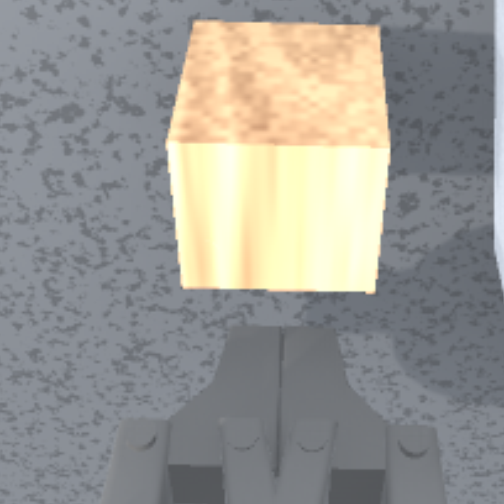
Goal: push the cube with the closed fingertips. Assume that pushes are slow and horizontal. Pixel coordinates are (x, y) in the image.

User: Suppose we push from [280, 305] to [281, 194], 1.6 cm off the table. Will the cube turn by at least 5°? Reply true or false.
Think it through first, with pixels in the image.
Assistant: In the image, it goes mostly up.
The center of mass is at [282, 153]. Projected to the push's height, it's at [281, 165].
The push's line passes through the center of mass.
Pushing up, through the center of mass, slides it with almost no turn.
Answer: false
